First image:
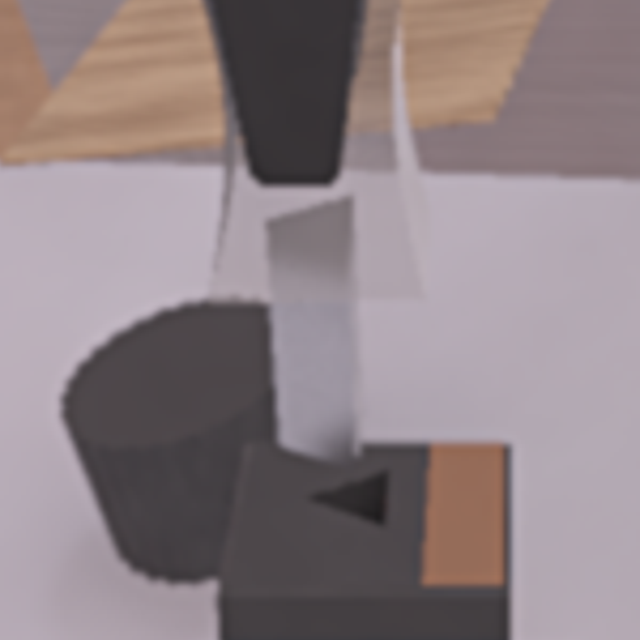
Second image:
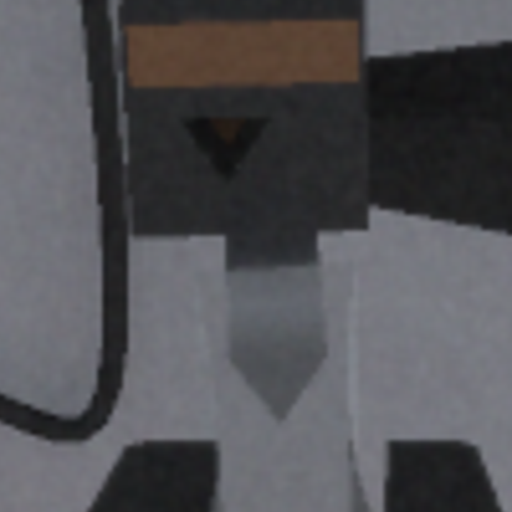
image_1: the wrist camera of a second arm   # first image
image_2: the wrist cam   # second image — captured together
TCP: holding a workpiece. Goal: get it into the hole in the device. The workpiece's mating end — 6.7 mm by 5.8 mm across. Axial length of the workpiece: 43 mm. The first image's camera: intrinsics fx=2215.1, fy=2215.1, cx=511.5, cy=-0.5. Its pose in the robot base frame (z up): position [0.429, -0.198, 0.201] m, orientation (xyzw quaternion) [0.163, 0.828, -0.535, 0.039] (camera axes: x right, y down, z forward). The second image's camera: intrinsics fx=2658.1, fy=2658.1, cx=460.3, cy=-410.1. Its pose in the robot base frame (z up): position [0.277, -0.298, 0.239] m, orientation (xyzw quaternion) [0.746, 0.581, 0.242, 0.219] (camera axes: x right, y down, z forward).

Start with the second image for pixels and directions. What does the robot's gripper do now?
Tilt the workpiece's tail end 3° to the left, pivoting on its tip. Shift the workpiece 3 mm to the left and 1 mm toward the viewer. Then guide it straight in.
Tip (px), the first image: [334, 445]
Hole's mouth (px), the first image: [359, 496]
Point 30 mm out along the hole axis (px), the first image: [347, 135]
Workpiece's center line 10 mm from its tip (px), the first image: [327, 329]
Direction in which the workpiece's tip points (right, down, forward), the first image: [0.01, 0.90, 0.43]
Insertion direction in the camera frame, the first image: [0.00, 0.92, 0.39]
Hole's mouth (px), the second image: [225, 141]
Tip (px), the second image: [268, 208]
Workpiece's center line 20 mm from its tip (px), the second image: [279, 390]
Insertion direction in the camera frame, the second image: [-0.05, -0.40, 0.91]
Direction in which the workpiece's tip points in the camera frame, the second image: [-0.10, -0.41, 0.91]
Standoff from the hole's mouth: 7 mm
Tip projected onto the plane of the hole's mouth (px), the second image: [270, 154]
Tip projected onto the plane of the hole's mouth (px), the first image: [337, 524]
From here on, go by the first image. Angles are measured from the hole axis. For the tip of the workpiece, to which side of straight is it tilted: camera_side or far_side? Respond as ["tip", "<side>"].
["tip", "far_side"]
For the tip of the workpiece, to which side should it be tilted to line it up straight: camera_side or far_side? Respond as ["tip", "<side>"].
["tip", "camera_side"]
